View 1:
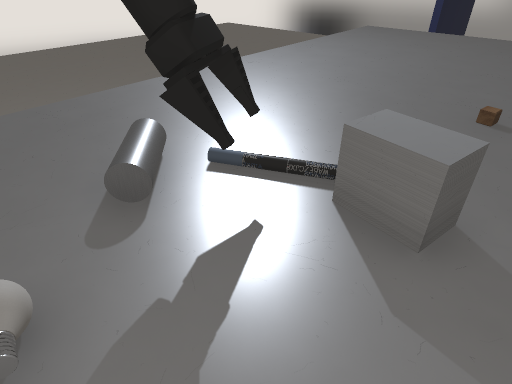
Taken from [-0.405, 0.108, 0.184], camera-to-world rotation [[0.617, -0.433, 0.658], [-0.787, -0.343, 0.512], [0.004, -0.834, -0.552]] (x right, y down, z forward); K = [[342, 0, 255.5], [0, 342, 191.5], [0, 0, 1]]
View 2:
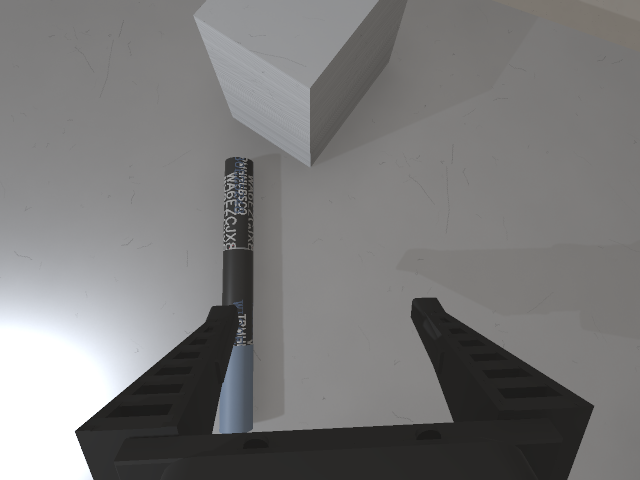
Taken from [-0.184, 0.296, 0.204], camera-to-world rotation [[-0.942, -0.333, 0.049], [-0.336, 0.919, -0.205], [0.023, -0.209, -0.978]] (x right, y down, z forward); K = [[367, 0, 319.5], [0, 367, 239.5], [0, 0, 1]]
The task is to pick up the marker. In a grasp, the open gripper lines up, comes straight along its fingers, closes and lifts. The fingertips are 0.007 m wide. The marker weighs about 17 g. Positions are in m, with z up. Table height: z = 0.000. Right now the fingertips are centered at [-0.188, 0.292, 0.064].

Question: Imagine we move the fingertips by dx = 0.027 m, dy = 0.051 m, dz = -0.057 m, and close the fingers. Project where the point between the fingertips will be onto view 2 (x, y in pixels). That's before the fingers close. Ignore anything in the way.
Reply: [235, 392]

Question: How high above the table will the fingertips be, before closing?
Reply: 0.007 m

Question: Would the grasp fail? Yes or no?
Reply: No
